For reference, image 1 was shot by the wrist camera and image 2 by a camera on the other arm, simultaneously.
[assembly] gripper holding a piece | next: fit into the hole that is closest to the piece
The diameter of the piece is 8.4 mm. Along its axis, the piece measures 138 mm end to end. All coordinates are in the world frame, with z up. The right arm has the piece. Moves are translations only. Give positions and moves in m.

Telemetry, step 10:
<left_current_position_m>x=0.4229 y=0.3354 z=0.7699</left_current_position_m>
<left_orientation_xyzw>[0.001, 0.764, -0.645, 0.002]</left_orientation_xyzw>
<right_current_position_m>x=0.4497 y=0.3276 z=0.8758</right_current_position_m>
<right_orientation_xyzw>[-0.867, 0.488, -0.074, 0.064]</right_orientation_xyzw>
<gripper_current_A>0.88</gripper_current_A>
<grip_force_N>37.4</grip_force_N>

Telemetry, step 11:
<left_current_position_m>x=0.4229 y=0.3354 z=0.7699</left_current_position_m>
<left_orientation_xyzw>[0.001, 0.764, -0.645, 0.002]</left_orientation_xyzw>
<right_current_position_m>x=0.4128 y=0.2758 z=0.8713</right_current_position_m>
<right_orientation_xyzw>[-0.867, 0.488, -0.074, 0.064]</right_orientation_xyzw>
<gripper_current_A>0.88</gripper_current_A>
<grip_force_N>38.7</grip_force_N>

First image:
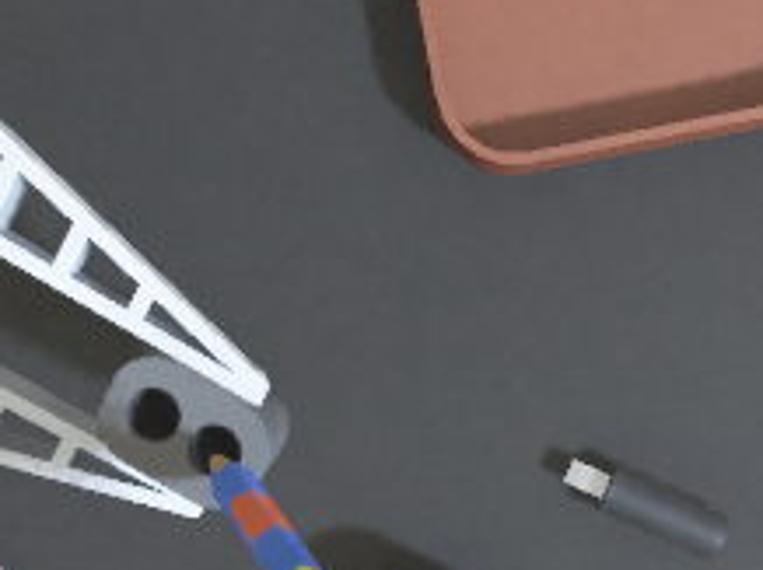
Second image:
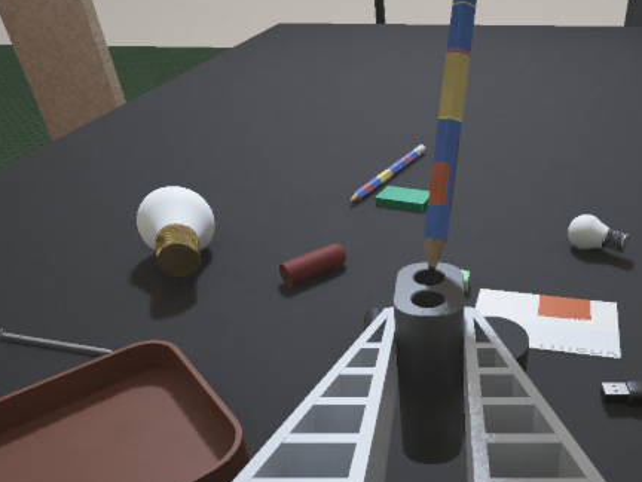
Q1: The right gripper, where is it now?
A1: x=0.4128 y=0.2758 z=0.8713

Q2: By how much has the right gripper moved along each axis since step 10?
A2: x=-0.0369 y=-0.0518 z=-0.0045

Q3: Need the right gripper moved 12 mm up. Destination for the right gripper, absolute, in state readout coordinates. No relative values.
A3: x=0.4128 y=0.2758 z=0.8833
